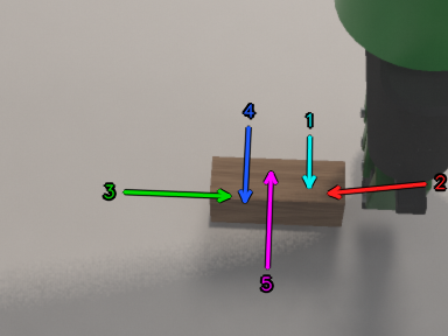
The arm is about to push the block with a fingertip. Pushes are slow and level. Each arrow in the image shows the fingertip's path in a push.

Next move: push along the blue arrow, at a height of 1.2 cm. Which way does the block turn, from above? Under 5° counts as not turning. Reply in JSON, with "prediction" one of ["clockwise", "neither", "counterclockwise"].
{"prediction": "counterclockwise"}
